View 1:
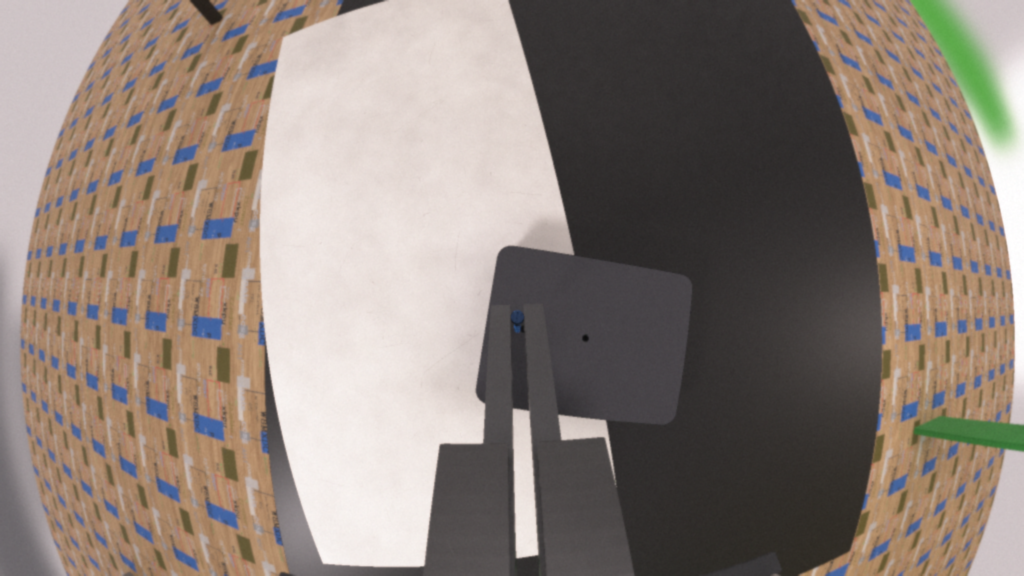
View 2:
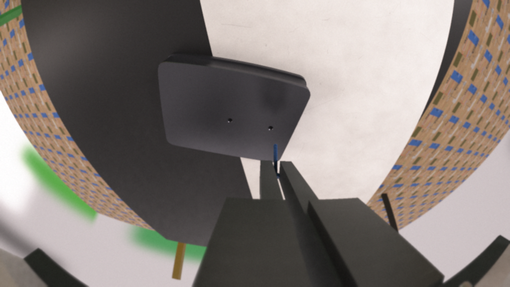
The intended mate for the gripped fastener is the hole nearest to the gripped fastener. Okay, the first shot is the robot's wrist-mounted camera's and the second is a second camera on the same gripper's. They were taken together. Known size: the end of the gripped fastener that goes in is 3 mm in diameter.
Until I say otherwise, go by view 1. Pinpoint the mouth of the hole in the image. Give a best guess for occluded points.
(523, 328)

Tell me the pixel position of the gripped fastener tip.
(517, 329)

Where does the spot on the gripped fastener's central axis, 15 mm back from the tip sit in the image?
(517, 322)

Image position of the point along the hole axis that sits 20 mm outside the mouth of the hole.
(524, 328)

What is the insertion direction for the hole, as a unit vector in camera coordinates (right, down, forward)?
[-0.01, 0.12, 0.99]

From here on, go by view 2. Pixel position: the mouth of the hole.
(270, 128)

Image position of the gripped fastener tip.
(275, 144)

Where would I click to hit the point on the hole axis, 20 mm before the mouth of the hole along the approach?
(271, 145)

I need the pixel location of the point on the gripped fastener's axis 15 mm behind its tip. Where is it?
(275, 162)

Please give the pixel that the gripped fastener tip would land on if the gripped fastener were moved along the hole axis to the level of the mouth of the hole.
(274, 127)

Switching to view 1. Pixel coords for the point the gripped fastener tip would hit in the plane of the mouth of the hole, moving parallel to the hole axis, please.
(517, 330)

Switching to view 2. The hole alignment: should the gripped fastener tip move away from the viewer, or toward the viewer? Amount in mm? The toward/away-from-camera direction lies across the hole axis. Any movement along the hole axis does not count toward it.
0 mm

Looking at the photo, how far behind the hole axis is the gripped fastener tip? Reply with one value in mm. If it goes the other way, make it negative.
0

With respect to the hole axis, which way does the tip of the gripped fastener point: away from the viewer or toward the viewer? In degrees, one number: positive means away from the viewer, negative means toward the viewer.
-10.3

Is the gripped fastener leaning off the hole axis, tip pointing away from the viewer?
no
